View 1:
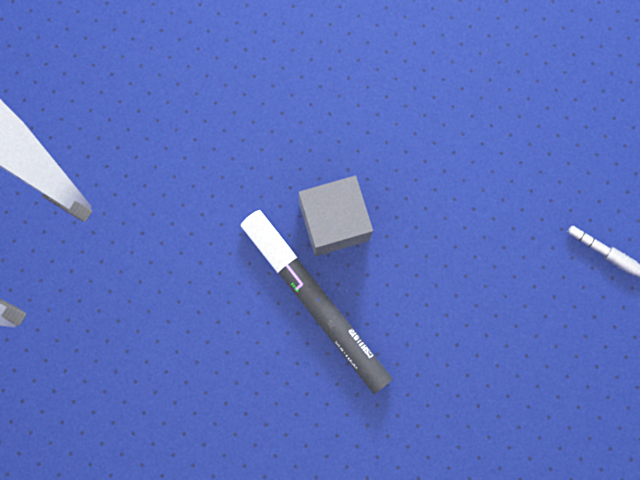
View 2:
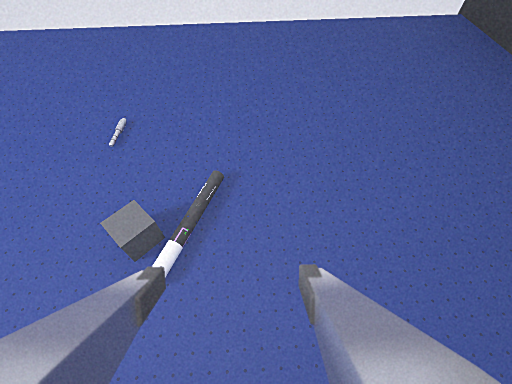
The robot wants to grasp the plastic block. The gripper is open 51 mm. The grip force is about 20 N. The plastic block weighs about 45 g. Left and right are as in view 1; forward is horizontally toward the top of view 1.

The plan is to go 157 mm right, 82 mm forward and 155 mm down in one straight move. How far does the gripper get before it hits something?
About 201 mm
